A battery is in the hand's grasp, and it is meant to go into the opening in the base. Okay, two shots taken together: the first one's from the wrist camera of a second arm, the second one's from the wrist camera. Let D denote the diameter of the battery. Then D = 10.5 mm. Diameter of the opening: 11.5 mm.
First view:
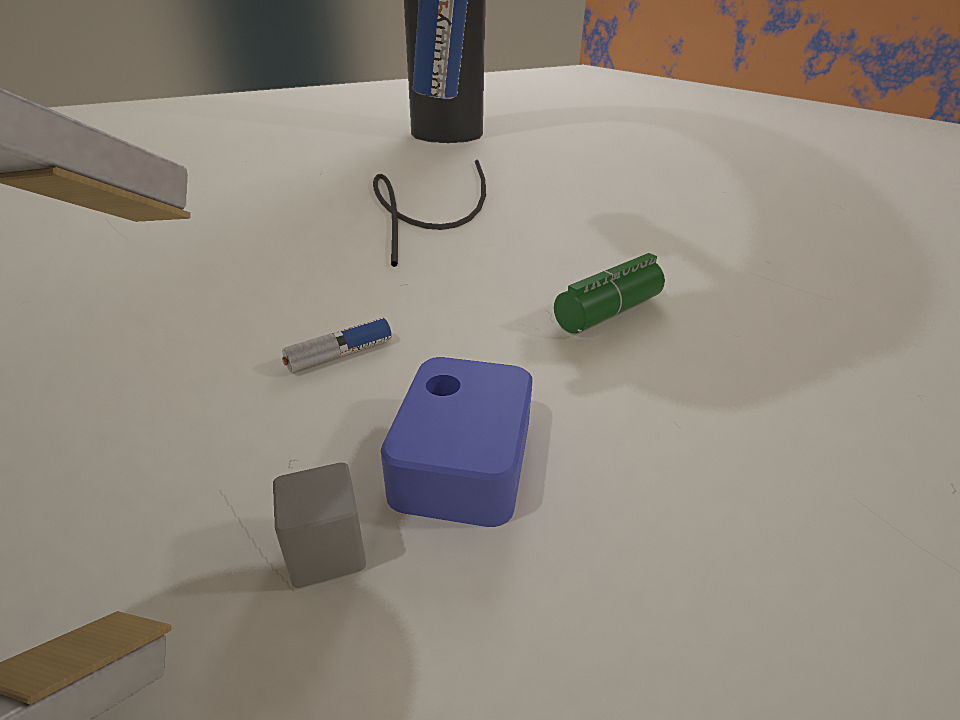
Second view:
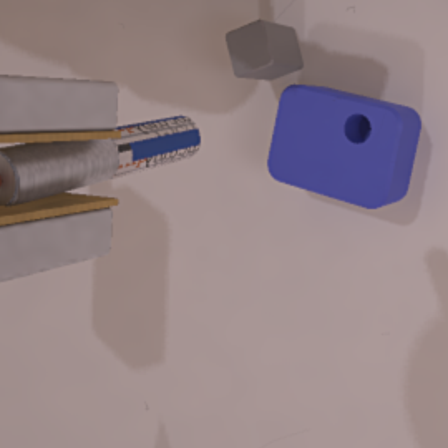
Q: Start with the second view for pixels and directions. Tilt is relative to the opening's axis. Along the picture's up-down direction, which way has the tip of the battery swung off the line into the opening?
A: Upward
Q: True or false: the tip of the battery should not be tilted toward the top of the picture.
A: True
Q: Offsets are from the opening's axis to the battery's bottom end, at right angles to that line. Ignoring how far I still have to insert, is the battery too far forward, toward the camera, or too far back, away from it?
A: It's too far back.
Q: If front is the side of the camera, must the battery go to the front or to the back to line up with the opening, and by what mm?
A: To the front, 1.2 mm.
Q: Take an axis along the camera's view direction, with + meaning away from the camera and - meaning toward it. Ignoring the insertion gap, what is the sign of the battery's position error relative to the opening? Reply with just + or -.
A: +
